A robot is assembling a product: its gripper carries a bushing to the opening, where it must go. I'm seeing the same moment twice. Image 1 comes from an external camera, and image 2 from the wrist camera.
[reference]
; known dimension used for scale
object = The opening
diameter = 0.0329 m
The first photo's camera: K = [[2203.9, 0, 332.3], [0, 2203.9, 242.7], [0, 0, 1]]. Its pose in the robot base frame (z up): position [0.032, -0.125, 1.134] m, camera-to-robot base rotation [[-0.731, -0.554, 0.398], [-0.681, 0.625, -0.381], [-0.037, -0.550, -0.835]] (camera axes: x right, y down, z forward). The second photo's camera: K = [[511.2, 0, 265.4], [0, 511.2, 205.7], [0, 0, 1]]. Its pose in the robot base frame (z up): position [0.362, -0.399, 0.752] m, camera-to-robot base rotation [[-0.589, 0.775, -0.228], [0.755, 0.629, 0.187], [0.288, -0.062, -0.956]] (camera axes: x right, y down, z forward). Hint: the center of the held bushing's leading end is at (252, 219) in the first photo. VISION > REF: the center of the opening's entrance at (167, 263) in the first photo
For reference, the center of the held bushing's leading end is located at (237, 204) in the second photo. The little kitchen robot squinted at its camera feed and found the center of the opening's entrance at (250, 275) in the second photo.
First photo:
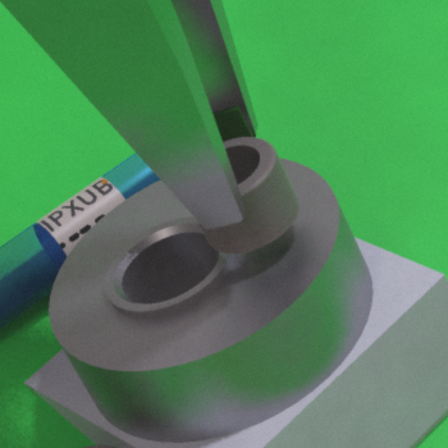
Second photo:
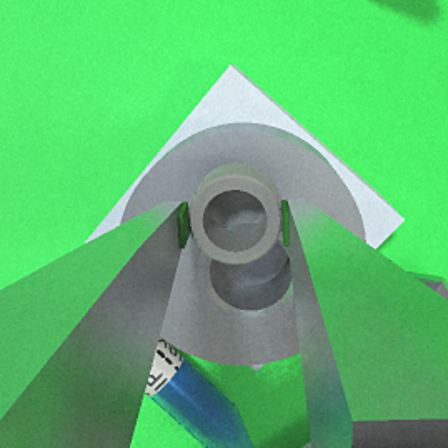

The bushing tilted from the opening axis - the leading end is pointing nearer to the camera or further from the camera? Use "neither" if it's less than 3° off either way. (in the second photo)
neither
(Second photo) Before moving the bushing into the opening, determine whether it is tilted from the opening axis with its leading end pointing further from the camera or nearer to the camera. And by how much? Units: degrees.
0°
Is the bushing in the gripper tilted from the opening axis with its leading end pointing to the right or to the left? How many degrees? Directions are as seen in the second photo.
0°
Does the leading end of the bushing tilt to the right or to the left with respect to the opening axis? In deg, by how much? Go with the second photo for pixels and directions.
0°
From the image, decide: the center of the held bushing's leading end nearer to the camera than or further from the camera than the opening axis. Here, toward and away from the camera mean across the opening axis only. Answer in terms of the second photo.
Nearer
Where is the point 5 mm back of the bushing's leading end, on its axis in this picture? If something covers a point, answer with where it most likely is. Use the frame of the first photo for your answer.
(246, 207)
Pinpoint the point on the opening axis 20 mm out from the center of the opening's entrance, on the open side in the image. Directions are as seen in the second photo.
(250, 297)
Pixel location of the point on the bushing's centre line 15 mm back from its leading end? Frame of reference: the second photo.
(235, 216)
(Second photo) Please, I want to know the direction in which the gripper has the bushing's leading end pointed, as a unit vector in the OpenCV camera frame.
[-0.02, -0.27, 0.96]
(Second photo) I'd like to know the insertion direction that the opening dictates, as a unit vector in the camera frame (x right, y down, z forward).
[-0.02, -0.27, 0.96]
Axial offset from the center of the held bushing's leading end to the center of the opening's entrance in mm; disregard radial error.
6.1 mm
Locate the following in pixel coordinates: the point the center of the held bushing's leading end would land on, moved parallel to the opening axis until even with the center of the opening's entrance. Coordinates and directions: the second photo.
(238, 200)
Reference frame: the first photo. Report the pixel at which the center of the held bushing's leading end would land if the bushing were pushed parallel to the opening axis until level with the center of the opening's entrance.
(259, 233)
